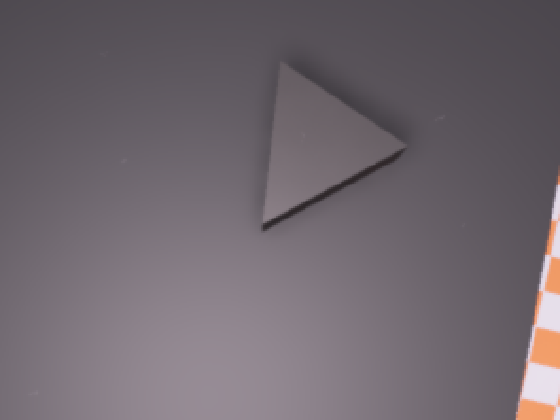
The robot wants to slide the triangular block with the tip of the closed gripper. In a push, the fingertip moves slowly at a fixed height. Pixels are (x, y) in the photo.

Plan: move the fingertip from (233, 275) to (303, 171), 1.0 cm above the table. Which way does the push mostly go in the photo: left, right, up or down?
up

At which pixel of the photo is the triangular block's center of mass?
(314, 150)

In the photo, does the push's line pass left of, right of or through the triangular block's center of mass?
Through it

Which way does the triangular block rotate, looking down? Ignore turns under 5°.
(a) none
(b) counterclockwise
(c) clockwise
a
